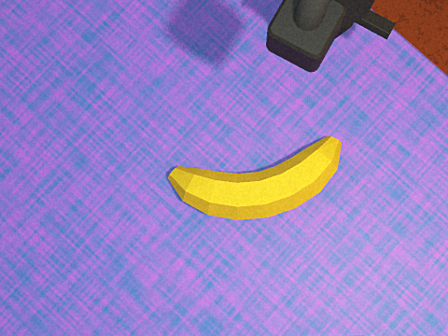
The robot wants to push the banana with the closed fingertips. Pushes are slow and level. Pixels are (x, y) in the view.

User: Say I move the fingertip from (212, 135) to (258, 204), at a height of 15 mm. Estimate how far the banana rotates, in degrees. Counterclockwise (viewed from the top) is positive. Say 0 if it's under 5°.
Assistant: 28
